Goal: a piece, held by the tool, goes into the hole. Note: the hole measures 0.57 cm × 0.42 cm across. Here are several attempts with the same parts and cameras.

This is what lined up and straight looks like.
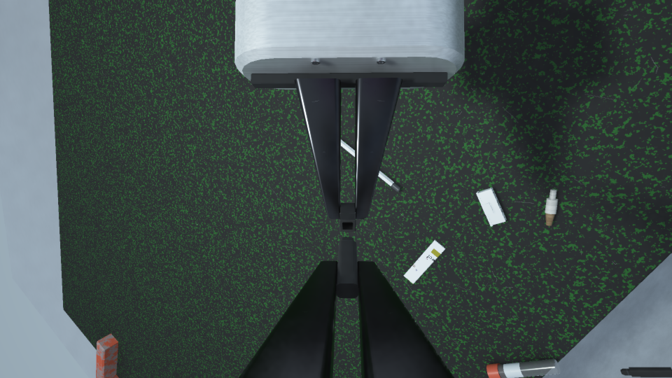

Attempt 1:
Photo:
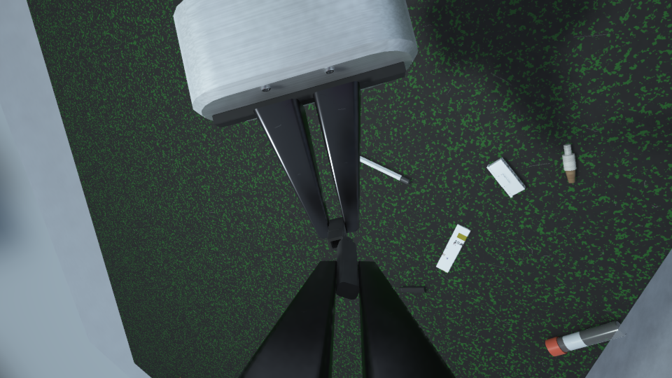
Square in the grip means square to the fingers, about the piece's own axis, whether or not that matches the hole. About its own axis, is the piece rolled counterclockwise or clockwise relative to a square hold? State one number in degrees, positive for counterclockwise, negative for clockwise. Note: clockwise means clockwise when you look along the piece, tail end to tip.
-19

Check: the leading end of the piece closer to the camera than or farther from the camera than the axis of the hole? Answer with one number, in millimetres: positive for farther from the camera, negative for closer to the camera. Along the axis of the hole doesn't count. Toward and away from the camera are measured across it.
-6.2

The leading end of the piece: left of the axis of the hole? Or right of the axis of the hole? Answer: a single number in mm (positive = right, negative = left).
4.7

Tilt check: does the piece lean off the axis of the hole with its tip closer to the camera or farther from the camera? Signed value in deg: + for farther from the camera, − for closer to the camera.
0

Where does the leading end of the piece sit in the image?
(346, 238)

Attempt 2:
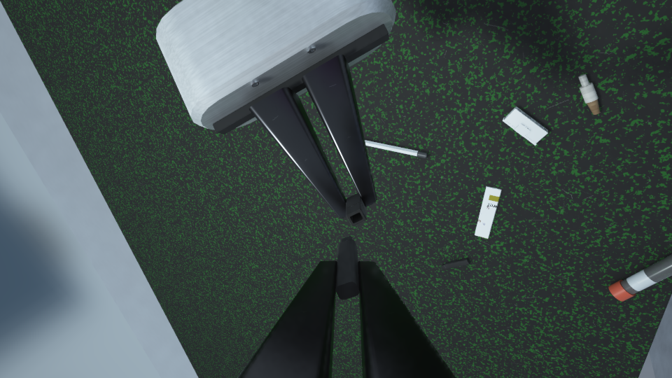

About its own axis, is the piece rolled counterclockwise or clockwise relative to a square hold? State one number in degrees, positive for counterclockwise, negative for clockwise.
23

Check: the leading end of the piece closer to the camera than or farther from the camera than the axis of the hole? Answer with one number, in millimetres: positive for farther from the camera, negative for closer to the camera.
7.0

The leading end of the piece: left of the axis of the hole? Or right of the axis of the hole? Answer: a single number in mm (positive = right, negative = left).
-4.6

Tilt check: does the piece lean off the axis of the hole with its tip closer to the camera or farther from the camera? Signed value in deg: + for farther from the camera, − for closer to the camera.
0

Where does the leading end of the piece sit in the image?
(347, 238)

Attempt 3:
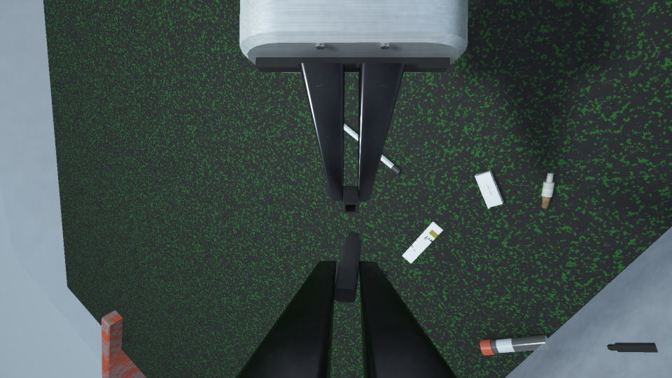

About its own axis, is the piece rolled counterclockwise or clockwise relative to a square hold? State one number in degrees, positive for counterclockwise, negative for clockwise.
0

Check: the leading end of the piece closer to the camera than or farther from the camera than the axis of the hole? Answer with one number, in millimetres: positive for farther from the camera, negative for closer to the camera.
1.9

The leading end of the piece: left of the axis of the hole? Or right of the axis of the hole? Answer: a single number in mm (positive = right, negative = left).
1.4

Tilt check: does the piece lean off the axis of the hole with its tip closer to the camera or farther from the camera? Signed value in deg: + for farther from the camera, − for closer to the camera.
-4

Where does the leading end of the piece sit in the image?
(354, 234)

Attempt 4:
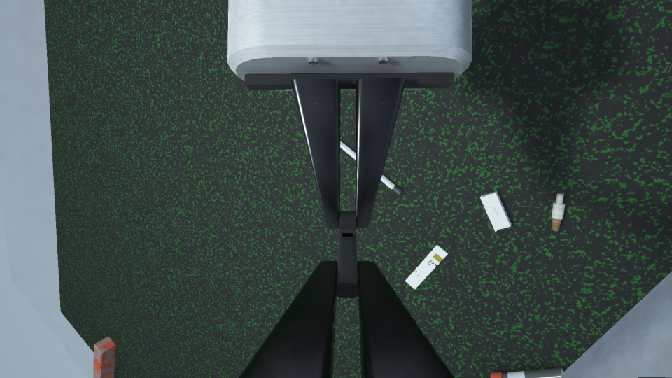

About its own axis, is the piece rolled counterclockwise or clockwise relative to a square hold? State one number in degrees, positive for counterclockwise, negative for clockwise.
0

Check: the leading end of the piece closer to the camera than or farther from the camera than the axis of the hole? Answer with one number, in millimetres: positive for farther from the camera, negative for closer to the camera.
0.0

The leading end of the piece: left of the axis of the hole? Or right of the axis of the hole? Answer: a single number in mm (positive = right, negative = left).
0.0

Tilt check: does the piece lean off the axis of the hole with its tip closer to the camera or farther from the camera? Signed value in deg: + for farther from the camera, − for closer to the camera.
0

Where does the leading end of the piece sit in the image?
(347, 238)

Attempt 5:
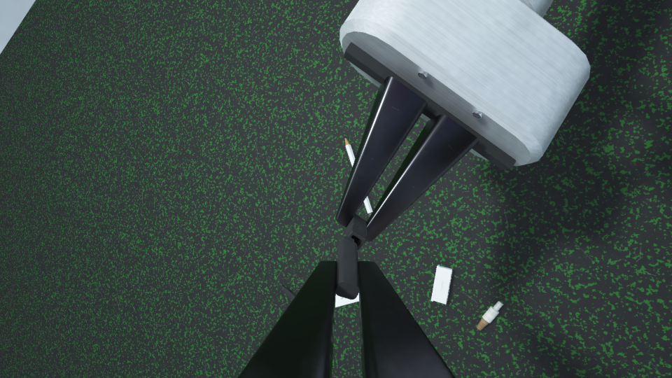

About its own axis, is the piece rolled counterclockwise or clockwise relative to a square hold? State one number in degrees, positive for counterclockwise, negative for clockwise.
-19

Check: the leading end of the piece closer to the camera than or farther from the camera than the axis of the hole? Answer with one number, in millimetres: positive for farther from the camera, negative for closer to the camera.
-0.9

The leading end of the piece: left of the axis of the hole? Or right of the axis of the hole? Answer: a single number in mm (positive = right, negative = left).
-3.8

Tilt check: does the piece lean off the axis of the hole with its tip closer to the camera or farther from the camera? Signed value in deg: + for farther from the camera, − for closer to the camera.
-2

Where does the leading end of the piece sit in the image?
(347, 238)

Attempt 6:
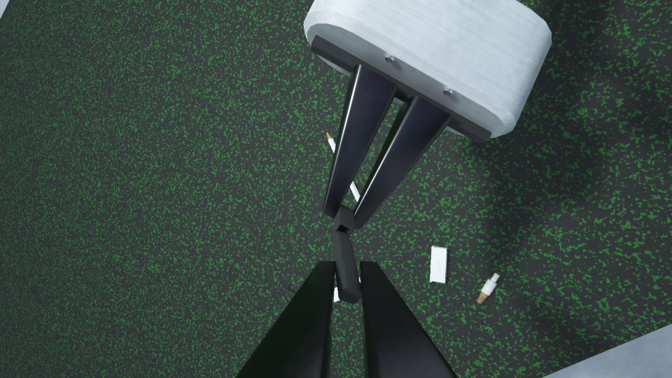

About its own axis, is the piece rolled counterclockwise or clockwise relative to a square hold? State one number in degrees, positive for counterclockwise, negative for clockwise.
-28

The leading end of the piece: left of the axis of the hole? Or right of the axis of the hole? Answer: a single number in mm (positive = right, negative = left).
-1.6

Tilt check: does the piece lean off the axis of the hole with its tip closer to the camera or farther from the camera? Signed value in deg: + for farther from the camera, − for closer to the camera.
-9

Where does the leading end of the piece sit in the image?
(340, 233)

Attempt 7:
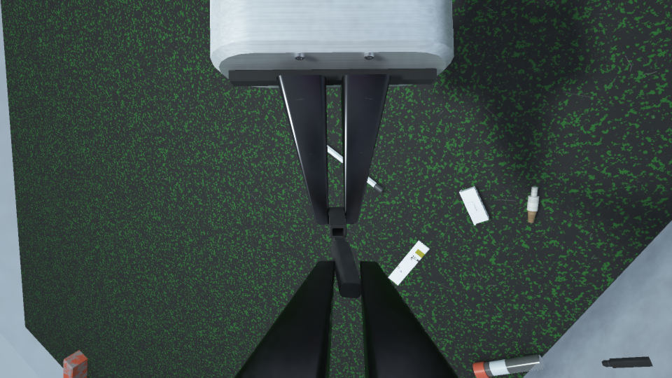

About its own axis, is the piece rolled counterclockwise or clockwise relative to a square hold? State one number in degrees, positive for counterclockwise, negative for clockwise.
-12

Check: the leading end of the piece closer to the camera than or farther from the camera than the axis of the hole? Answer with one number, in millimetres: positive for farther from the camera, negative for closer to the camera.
2.3

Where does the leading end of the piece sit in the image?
(338, 239)
